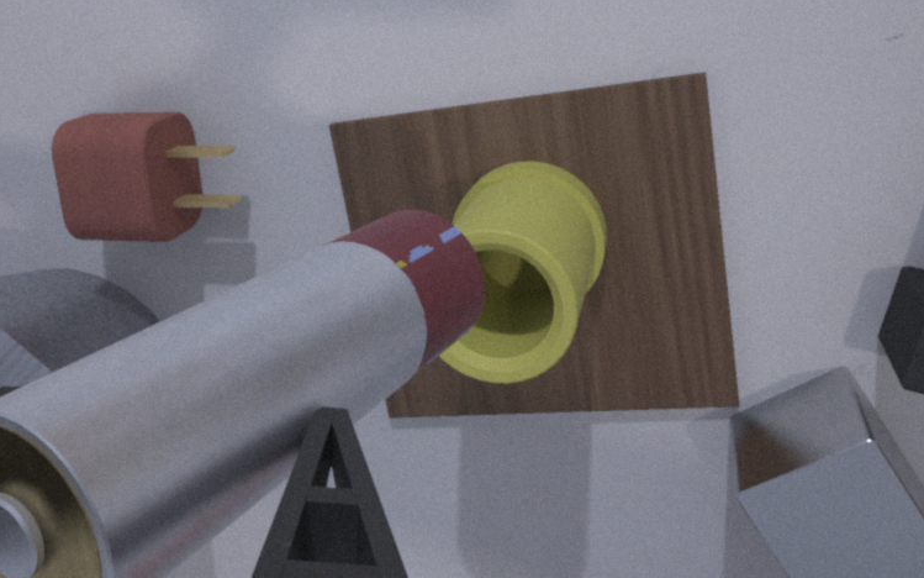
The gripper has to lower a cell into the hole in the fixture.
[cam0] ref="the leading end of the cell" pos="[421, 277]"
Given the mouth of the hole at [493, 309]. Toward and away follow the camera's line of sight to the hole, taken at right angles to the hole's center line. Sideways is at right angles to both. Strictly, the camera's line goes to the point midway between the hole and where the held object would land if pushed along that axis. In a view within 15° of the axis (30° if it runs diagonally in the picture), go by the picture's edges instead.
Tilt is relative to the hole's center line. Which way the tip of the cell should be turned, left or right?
It should be turned to the left.
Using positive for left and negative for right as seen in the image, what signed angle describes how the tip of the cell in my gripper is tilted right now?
-12°
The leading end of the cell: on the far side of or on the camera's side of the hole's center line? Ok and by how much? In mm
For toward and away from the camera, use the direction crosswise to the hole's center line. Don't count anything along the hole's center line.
Camera's side, 16.7 mm
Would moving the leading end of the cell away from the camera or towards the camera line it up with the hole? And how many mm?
Away, 16.7 mm
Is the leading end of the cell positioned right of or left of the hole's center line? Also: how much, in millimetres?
Left, 13.0 mm
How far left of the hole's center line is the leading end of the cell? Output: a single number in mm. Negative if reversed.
13.0
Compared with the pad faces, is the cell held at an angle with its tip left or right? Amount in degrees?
Right, 25 degrees
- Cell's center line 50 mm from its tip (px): [185, 425]
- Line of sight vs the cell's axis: 34 degrees
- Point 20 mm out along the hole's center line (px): [471, 354]
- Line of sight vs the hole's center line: 26 degrees
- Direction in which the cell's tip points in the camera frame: [0.46, -0.23, 0.86]
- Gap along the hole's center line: 38.8 mm
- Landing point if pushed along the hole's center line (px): [476, 204]
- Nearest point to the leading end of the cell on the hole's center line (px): [445, 407]
